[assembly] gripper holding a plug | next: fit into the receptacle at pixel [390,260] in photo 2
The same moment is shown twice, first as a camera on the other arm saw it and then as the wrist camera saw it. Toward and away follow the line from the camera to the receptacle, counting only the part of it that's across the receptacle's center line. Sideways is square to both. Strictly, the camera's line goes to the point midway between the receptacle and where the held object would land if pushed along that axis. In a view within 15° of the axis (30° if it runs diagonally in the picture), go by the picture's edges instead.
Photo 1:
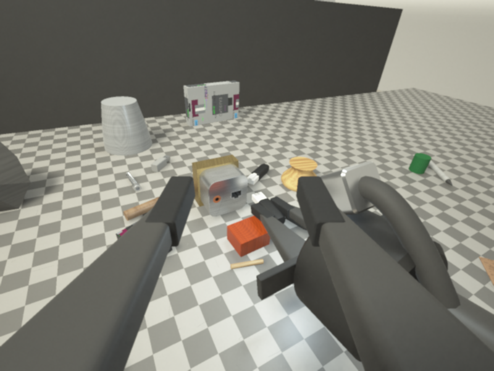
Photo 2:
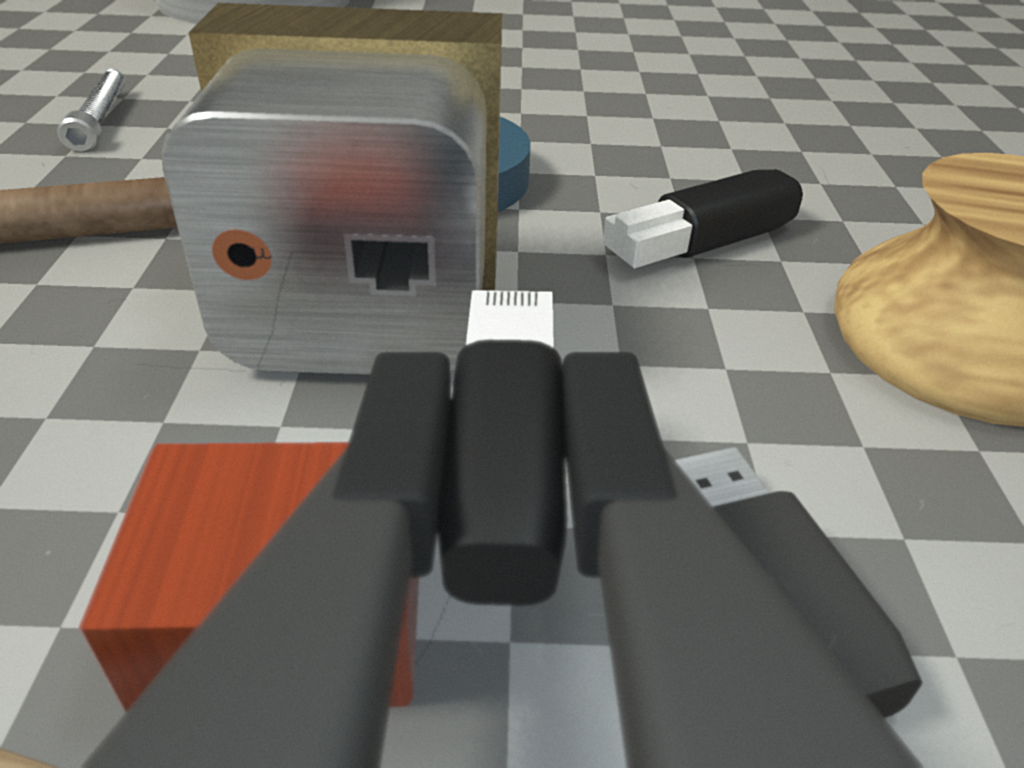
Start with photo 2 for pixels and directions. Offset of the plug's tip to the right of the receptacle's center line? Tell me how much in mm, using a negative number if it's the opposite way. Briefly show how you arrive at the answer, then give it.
Tip at (512, 309), receptacle at (390, 260)
Gap along the axis ≈ 11.1 mm
Pushed straight in, it lands at (513, 268)
Its miss has a component of 122.4 px to the right
Scale that way ≈ 6.31 px/mm
Offset = 122.4 / 6.31 = 19.4 mm
Answer: 19.4
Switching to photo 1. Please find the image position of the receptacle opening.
(236, 193)
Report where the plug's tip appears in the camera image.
(256, 195)
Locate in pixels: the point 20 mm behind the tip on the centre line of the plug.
(265, 205)
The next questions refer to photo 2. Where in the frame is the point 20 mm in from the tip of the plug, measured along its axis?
(508, 397)
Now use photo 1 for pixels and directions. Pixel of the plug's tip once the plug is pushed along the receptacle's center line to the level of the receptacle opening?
(251, 190)
